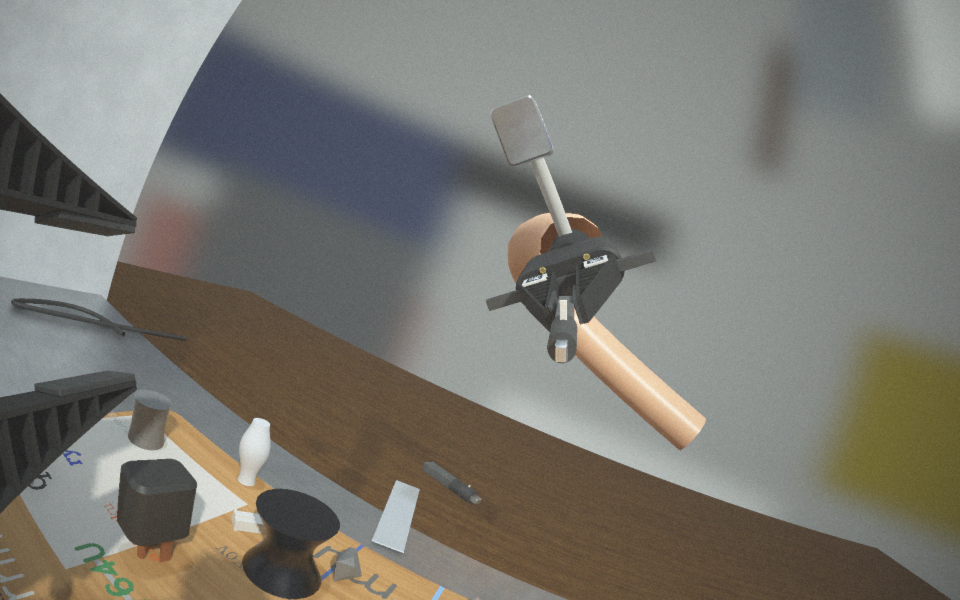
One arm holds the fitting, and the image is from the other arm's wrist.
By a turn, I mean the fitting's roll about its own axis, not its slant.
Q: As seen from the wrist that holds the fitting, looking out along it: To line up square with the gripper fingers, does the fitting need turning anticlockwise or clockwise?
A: Clockwise

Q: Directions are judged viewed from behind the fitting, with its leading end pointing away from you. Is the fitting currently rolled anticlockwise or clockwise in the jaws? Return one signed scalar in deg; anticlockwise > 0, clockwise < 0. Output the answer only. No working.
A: +16.8

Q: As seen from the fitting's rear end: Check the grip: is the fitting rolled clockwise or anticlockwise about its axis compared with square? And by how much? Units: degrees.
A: Anticlockwise, 16.8°
